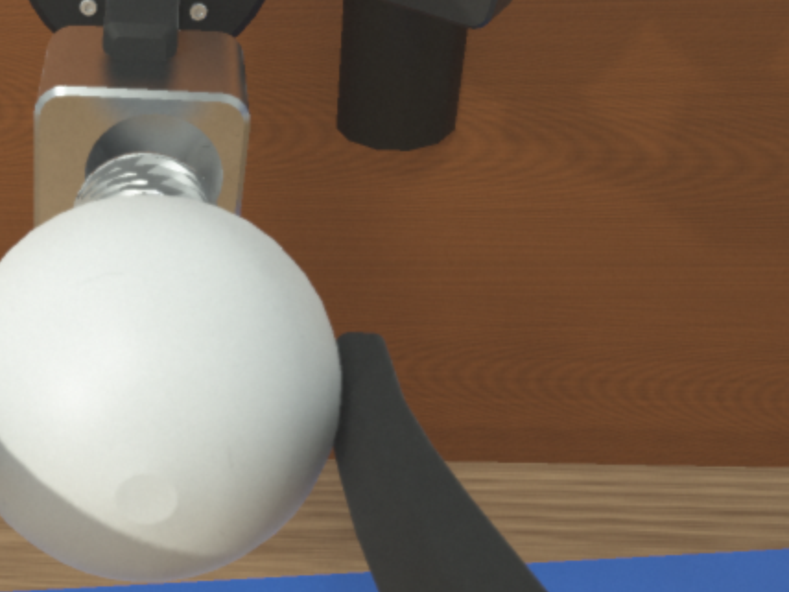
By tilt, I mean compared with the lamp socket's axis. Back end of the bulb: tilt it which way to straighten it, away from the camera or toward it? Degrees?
Away from the camera, 7°
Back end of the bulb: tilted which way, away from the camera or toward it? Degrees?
Toward the camera, 7°
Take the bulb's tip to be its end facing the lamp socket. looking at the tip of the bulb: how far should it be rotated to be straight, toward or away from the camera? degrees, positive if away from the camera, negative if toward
-7°
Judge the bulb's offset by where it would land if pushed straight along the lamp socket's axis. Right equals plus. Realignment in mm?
1.3 mm
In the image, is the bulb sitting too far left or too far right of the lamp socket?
Left
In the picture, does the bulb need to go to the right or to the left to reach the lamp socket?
It needs to go to the right.
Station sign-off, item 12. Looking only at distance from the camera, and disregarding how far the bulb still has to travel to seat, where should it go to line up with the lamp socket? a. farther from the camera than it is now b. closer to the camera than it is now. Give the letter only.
a
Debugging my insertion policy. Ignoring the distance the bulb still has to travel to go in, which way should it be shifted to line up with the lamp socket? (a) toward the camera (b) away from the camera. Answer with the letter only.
b
